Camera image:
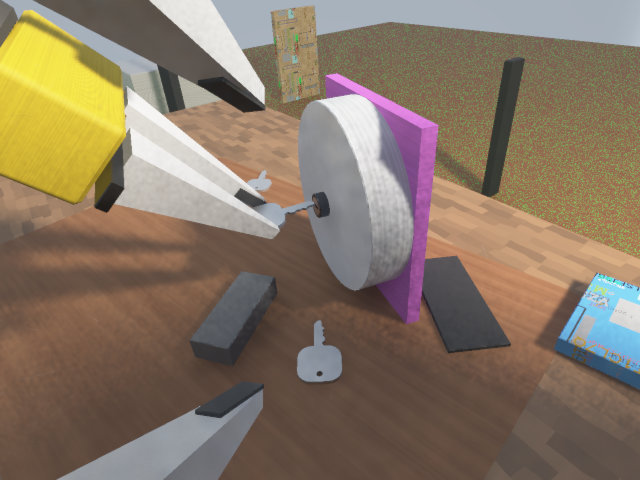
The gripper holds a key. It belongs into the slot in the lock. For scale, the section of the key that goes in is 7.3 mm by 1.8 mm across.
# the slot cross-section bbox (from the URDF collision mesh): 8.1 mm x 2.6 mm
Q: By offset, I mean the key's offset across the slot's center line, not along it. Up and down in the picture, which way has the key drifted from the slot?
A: Up

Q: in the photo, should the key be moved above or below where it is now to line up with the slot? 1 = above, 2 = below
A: 2

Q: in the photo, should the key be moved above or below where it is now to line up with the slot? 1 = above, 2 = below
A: 2

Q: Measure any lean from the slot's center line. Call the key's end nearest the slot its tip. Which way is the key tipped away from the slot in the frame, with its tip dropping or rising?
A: rising
